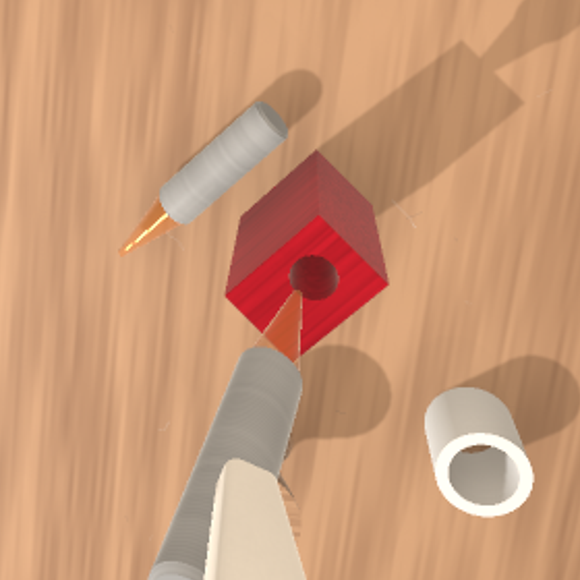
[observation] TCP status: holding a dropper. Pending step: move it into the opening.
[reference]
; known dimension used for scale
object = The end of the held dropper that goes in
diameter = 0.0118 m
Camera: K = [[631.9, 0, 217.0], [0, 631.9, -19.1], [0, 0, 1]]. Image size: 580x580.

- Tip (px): [297, 293]
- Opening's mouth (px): [313, 277]
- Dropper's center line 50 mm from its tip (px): [230, 489]
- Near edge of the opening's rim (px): [313, 255]
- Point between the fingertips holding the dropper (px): [217, 544]
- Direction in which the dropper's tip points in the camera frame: [0.35, -0.22, 0.91]
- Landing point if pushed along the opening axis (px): [298, 279]
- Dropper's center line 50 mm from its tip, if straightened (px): [293, 480]
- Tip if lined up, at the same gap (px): [314, 292]
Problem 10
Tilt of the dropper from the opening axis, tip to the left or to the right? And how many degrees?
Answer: Right, 13°
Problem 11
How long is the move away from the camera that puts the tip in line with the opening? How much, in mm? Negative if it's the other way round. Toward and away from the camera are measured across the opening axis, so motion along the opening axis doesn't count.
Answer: -0.7
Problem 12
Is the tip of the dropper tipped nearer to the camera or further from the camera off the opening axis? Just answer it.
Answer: Nearer
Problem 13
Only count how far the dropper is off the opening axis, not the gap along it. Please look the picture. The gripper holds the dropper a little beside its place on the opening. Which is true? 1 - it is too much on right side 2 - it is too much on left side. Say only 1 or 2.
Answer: 2
